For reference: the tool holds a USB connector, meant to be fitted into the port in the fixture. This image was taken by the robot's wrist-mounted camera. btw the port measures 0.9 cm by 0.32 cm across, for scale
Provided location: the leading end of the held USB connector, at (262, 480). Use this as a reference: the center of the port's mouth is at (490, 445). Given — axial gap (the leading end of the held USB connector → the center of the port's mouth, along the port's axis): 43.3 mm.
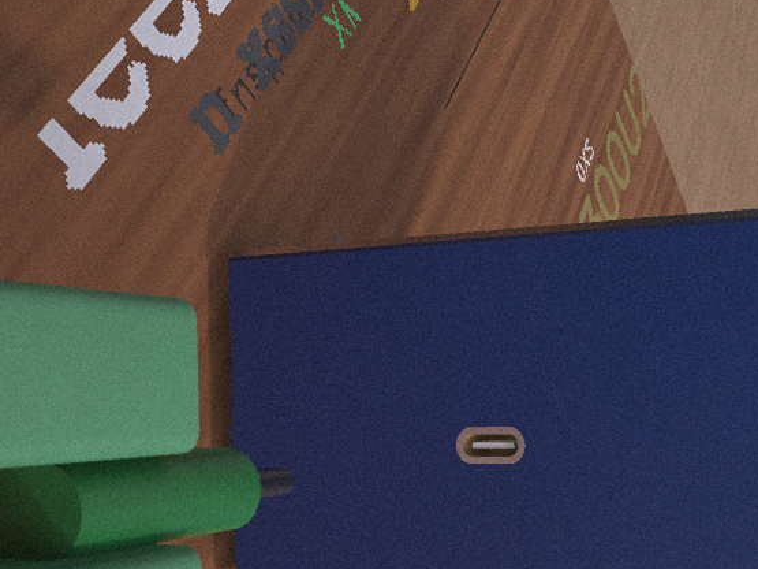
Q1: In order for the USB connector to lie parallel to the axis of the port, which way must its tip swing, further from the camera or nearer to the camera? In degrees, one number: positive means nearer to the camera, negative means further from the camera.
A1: 0
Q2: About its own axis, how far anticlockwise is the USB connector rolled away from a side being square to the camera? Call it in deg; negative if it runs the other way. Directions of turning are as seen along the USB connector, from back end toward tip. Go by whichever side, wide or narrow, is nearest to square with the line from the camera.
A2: -6
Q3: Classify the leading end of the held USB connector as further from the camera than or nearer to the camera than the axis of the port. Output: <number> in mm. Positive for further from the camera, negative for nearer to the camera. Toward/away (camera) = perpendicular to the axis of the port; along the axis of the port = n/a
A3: -0.1
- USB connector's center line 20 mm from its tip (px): (70, 504)
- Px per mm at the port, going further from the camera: 6.2
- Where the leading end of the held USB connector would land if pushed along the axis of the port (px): (491, 451)
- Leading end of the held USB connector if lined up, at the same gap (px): (260, 471)
